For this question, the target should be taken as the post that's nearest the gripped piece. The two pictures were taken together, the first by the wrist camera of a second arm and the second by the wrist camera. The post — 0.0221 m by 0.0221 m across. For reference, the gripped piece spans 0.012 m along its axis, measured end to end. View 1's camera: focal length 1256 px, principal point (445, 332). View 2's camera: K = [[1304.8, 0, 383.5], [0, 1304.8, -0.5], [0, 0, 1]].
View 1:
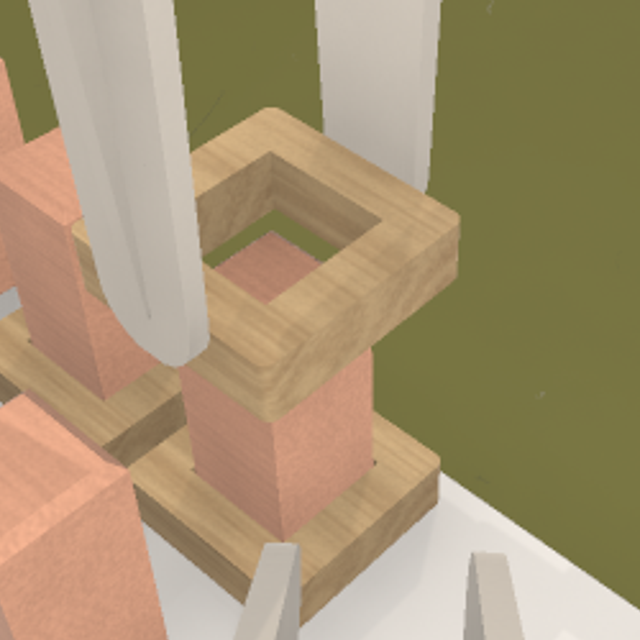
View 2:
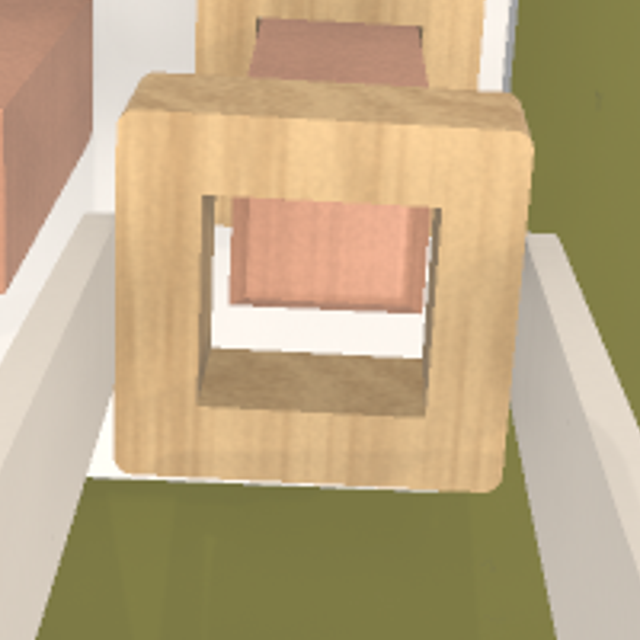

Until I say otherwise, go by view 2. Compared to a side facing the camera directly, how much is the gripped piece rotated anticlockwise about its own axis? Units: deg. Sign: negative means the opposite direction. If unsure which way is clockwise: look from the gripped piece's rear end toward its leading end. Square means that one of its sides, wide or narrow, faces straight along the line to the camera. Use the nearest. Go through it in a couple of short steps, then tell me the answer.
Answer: Across its leading end, its midline runs from (135, 246) to (506, 266)
Square to the camera, that would run from (136, 240) to (505, 273)
So it's rolled about 2° anticlockwise
Answer: 2
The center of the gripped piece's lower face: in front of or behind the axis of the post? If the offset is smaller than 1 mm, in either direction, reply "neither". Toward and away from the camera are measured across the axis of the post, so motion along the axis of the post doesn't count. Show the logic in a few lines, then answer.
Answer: View 2: leading end at (321, 256), post at (330, 227)
View 1: leading end at (273, 281), post at (268, 286)
Let g be the gap along the axis, d the offset away from view 2's camera, and s the offset to the right in view 2
s ≈ -0.8 mm
In view 2 it looks 3.2 mm out along the axis: 0.41 g + 0.91 d + 0.01 s = 3.2
In view 1 it looks 0.7 mm out along the axis: 0.74 g - 0.51 d + 0.44 s = 0.7
Solving: g = 2.9 mm, d = 2.2 mm
Answer: Behind
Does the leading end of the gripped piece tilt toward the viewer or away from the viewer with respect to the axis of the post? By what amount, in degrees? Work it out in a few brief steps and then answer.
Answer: If it were straight, the gripped piece would be seen about 25° from end-on
It's seen about 27° from end-on
Its rear end leans 27 - 25 = 2° away from the viewer, so its leading end points toward the viewer
Answer: 2° toward
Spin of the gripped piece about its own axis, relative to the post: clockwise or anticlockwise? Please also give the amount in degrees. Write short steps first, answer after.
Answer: Across its leading end, its midline runs from (135, 246) to (506, 266)
Matched to the post, that would run from (135, 245) to (506, 267)
So it's rolled about 0°
Answer: 0°
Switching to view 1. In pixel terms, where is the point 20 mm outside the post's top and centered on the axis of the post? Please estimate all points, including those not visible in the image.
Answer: (259, 182)
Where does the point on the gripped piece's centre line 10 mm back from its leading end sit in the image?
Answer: (268, 231)
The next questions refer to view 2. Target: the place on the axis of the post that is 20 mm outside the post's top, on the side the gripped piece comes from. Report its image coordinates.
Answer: (327, 314)
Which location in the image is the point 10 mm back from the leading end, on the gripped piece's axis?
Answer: (317, 301)
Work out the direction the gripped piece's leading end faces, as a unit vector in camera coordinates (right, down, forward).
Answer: [0.00, -0.26, 0.96]
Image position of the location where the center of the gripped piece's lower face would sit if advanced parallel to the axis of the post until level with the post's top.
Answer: (322, 245)
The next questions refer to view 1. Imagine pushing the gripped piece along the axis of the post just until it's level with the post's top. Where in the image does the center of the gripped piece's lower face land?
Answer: (274, 295)
